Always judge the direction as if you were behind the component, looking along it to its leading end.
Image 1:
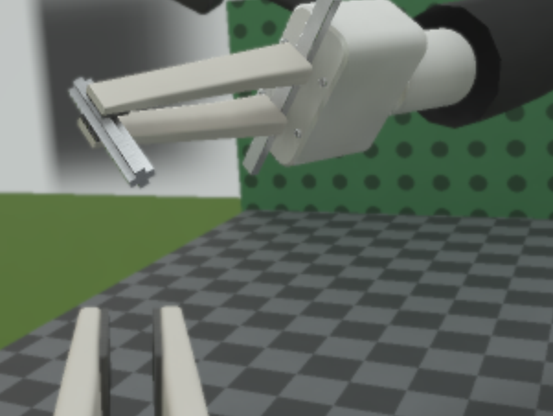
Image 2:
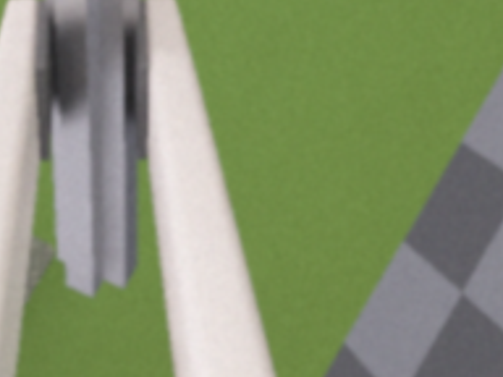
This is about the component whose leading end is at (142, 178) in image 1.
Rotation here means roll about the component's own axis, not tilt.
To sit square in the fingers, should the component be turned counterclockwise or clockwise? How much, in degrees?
counterclockwise, 28°
